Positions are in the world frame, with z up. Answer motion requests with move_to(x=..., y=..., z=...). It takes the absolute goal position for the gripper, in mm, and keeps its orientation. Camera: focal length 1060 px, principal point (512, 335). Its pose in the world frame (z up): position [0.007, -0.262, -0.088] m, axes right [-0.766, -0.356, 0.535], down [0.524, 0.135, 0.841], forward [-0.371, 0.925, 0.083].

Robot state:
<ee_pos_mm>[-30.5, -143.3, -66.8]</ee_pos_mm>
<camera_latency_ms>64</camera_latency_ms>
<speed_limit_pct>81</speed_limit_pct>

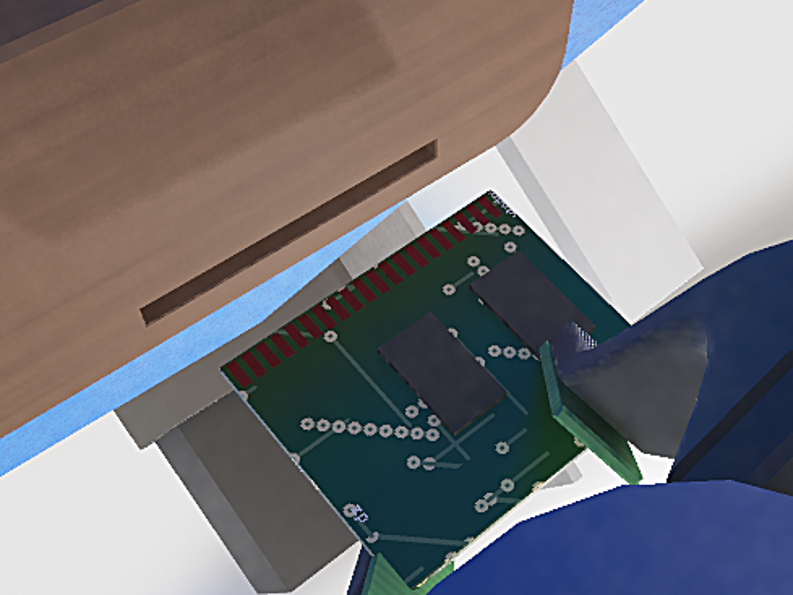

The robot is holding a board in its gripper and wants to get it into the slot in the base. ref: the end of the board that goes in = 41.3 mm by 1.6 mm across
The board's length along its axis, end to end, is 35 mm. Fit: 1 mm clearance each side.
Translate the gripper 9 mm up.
move_to(x=-30.5, y=-143.3, z=-57.8)
